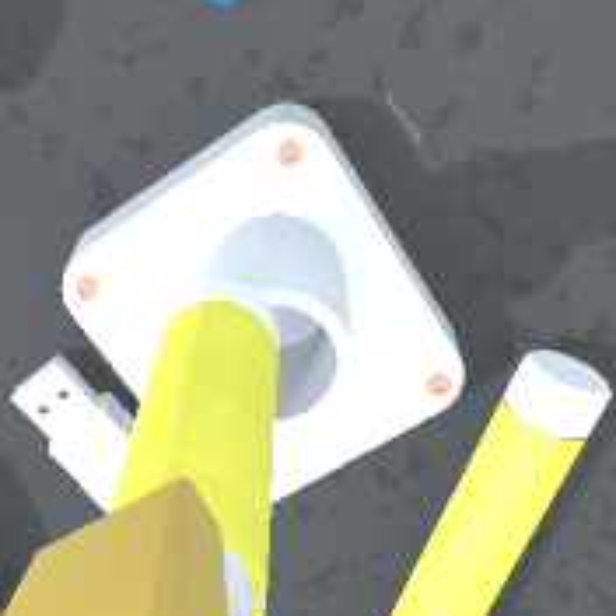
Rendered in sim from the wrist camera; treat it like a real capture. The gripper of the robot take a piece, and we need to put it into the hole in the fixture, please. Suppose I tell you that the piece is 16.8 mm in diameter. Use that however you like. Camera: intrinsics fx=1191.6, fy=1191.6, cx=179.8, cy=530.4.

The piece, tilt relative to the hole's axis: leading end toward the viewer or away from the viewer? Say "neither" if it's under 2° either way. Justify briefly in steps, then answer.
If it were straight, the piece would be seen about 24° from end-on
It's seen about 20° from end-on
Its back end leans 24 - 20 = 4° toward the viewer, so its leading end points away from the viewer
So: Away
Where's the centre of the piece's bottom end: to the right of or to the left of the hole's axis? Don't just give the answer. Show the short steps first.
Leading end at [221, 333], hole at [273, 364]
Gap along the axis ≈ 0.6 mm
Pushed straight in, it lands at [221, 331]
Its miss has a component of 54.2 px to the left
Scale that way ≈ 6.83 px/mm
Offset = 54.2 / 6.83 = 7.9 mm
So: Left
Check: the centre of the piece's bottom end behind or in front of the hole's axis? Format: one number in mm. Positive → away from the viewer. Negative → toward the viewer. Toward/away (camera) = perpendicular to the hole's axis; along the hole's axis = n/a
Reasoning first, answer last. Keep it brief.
Leading end at [221, 333], hole at [273, 364]
Gap along the axis ≈ 0.6 mm
Pushed straight in, it lands at [221, 331]
Its miss has a component of 29.6 px toward the viewer
Scale that way ≈ 6.29 px/mm
Offset = 29.6 / 6.29 = 4.7 mm
So: -4.7
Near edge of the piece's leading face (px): [224, 284]
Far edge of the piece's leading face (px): [218, 380]
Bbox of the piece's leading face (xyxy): [170, 283, 272, 380]
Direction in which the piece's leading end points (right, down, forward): [0.09, -0.49, 0.87]
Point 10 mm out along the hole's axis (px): [272, 395]
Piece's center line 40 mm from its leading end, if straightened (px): [204, 472]
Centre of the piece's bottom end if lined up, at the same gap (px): [273, 366]
